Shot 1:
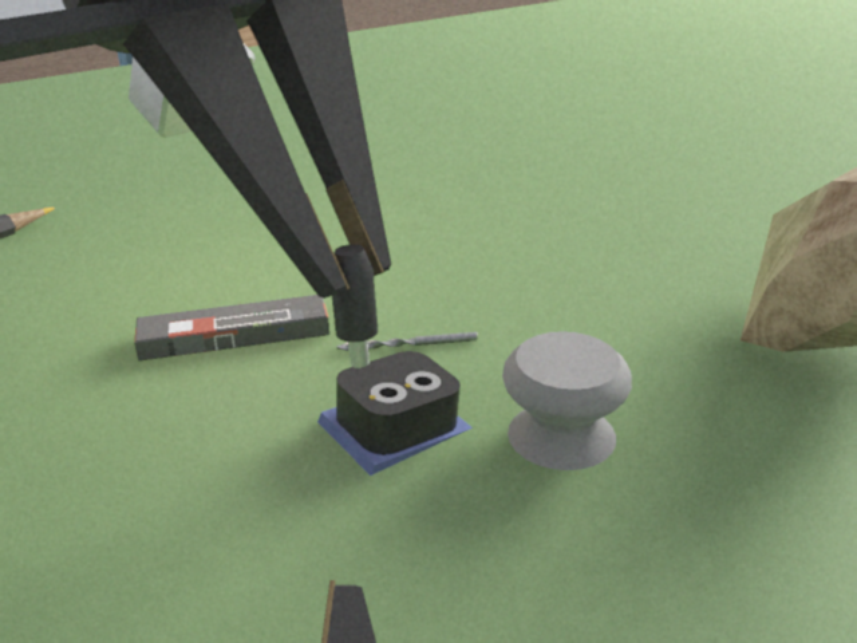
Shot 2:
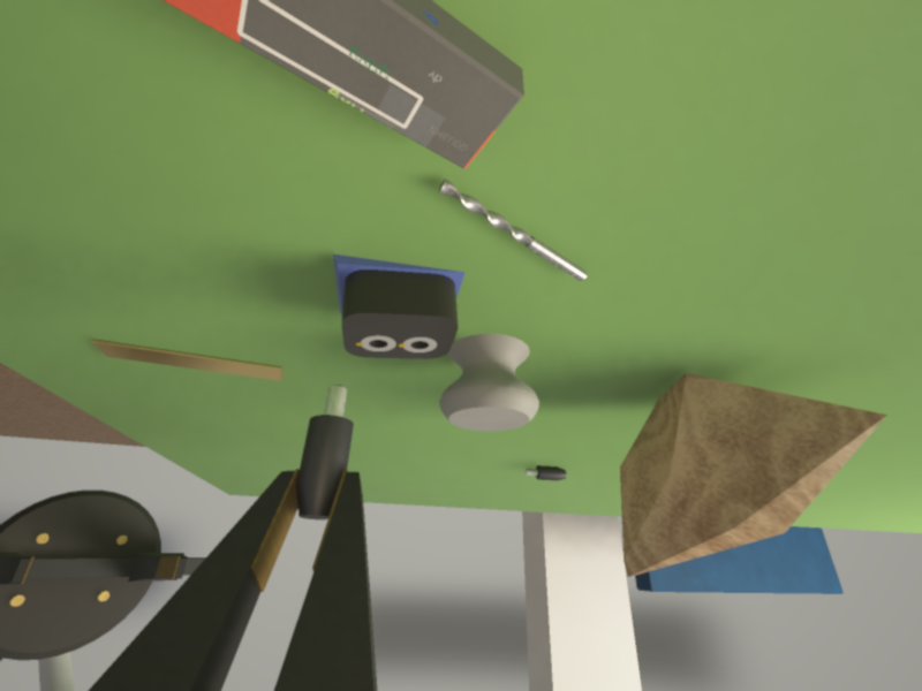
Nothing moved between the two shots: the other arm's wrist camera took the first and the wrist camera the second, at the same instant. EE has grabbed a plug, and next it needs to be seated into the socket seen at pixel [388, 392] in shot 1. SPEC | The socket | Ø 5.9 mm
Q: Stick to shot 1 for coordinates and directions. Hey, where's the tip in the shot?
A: (360, 365)
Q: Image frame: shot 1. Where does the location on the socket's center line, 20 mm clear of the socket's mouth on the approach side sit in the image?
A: (391, 335)
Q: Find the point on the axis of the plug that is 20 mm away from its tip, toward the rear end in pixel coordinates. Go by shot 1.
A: (354, 303)
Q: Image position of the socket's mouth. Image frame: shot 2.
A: (378, 343)
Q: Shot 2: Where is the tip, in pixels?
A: (338, 387)
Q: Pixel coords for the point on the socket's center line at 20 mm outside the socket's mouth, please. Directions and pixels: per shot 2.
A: (376, 404)
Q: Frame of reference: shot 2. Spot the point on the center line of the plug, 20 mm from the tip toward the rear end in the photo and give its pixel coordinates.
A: (326, 453)
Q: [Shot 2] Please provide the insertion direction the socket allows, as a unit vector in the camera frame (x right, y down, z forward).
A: [-0.06, -0.90, 0.44]
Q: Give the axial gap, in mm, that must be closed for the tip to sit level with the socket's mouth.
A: 14.1 mm
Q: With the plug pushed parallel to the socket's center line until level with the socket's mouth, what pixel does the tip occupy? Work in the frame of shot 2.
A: (341, 344)
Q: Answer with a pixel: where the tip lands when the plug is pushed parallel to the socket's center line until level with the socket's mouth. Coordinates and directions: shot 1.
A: (359, 405)
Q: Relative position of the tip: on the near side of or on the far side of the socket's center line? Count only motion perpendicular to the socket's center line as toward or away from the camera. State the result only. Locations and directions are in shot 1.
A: Near side
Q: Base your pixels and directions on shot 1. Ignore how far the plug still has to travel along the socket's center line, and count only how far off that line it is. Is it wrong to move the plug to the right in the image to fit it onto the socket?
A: No
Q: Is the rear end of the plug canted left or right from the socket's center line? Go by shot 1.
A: Left
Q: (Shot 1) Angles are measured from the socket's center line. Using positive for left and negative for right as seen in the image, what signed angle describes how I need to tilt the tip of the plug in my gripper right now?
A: 6.0°
